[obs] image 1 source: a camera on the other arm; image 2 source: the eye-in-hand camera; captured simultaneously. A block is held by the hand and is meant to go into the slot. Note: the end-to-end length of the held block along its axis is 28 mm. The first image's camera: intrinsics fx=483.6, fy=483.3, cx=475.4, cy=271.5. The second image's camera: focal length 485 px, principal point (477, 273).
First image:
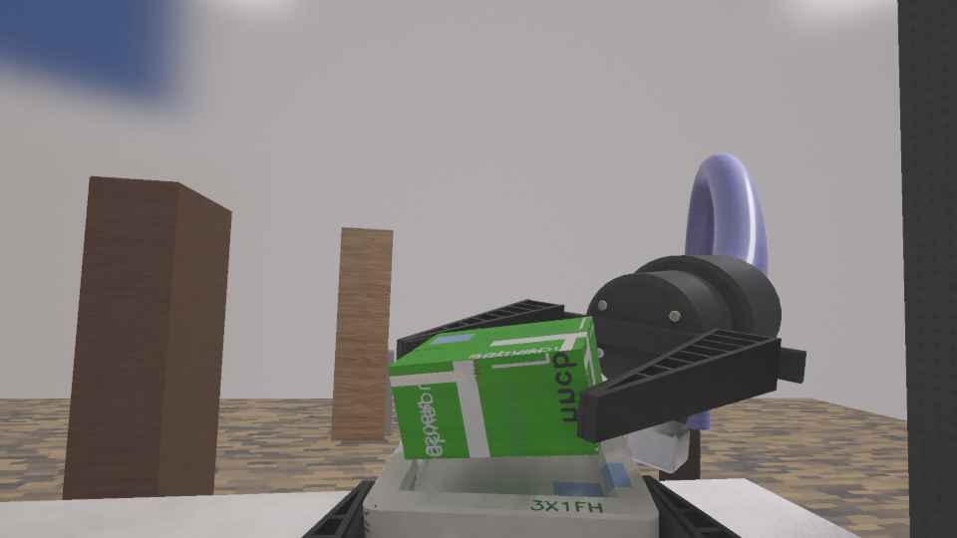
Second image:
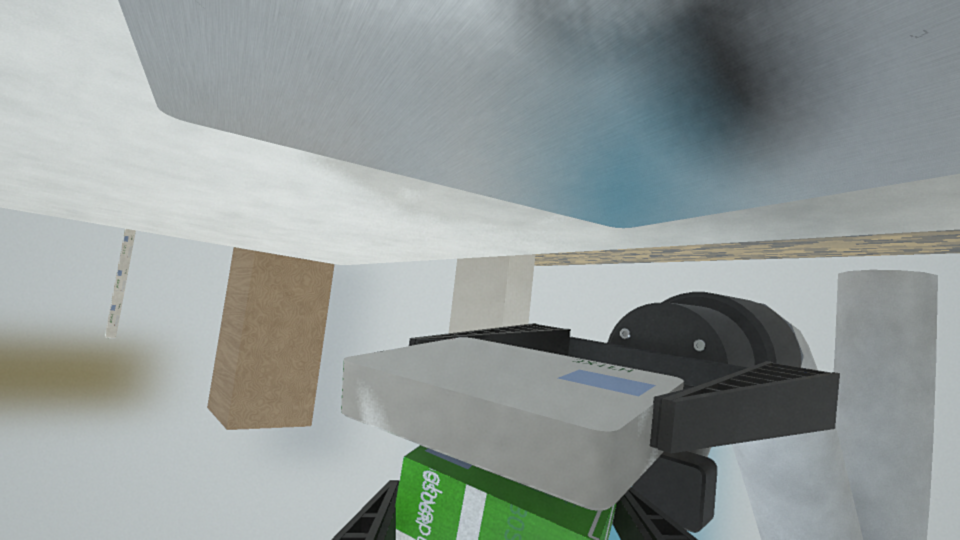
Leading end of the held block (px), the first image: (512, 427)
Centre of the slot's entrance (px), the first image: (508, 456)
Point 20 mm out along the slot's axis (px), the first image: (507, 397)
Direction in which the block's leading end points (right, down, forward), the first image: [0.17, 0.98, 0.07]
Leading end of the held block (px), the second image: (519, 464)
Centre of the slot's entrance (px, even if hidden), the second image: (503, 425)
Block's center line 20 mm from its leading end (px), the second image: (506, 525)
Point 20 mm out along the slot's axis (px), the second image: (499, 495)
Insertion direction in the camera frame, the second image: [0.06, -1.00, -0.04]
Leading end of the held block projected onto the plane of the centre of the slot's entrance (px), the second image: (521, 420)
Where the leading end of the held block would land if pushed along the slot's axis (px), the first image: (512, 467)
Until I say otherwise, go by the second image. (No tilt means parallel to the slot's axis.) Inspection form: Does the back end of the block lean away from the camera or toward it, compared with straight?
The back end leans 5° away from the camera.
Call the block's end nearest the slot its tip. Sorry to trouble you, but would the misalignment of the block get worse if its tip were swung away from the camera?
No
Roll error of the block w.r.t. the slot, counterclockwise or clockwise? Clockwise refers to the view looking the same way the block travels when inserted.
Clockwise
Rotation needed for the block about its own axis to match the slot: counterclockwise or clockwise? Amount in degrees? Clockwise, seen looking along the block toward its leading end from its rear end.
Counterclockwise, 11°
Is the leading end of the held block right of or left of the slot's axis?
Right
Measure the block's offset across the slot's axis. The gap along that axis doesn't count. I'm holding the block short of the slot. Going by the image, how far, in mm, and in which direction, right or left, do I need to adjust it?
5.2 mm, left
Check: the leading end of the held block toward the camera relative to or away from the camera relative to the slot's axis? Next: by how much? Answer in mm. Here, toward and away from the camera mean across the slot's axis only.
Away, 5.6 mm
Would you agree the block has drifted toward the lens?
No
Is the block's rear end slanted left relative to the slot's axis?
Yes
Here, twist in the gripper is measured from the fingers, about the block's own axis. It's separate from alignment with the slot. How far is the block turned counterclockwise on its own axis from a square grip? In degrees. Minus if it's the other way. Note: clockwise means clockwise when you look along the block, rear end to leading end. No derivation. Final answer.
25
